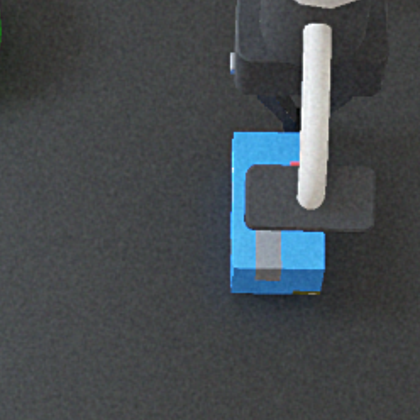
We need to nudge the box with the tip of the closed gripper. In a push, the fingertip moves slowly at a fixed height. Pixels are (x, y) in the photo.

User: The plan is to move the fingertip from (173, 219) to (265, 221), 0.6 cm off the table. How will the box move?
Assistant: It slides along with almost no turn.
